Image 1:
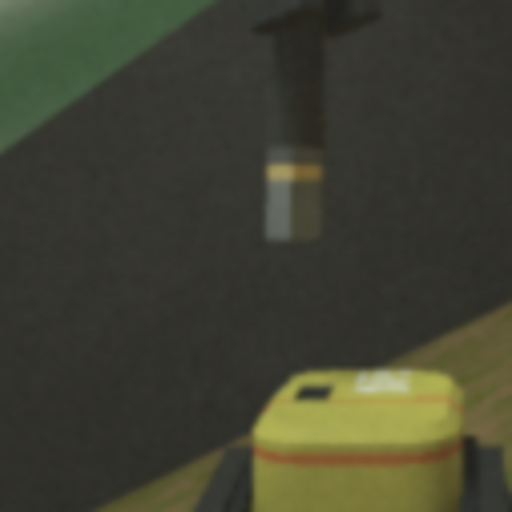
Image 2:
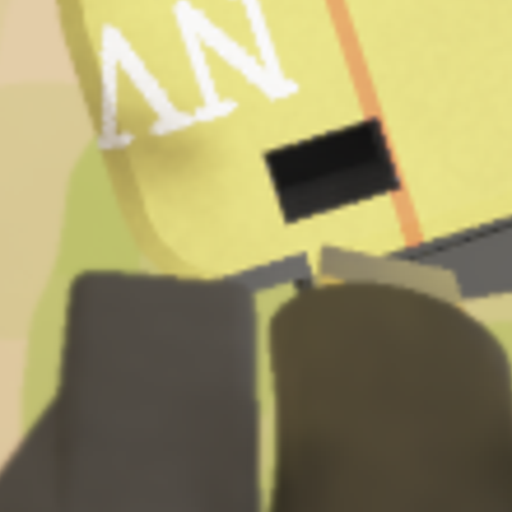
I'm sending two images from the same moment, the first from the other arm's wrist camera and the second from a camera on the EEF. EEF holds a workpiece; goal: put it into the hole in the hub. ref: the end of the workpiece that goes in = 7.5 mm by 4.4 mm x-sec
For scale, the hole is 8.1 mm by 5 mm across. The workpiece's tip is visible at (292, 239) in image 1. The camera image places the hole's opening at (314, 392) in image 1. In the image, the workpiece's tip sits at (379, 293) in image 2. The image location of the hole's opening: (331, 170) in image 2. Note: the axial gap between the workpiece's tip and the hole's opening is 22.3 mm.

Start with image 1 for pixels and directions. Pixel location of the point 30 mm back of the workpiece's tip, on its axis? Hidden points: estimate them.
(299, 41)

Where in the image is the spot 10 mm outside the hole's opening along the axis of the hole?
(315, 323)

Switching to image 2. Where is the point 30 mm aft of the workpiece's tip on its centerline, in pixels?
(402, 453)

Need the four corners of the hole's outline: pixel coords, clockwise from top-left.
(262, 153), (377, 117), (401, 188), (286, 223)

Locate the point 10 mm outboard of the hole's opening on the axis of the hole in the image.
(344, 195)

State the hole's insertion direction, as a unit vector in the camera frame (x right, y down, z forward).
[0.09, 0.03, 1.00]

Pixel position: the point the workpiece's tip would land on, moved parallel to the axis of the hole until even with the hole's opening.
(346, 223)

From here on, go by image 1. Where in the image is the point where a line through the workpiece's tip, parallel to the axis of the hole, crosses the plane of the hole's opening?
(290, 392)

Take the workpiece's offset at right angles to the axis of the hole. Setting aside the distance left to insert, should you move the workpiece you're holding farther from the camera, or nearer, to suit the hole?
Nearer

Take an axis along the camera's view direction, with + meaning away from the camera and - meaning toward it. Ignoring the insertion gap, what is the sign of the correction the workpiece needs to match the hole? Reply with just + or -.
-

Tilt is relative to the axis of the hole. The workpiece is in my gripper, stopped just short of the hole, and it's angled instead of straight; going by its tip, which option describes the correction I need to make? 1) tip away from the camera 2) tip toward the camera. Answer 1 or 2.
1

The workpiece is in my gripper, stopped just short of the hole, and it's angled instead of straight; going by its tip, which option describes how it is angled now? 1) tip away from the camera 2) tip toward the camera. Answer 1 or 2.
2

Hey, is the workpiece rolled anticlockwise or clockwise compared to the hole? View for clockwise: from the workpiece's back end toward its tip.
Clockwise

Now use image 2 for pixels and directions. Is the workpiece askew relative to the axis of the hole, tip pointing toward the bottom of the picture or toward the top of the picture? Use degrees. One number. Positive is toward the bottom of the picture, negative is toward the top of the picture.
-1
